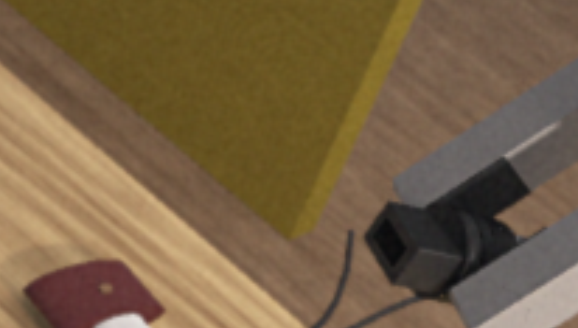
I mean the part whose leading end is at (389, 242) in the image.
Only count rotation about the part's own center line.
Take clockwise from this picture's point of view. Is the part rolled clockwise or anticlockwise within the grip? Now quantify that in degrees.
6 deg anticlockwise

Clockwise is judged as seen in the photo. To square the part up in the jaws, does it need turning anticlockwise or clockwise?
Clockwise

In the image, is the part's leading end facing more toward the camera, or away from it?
Toward
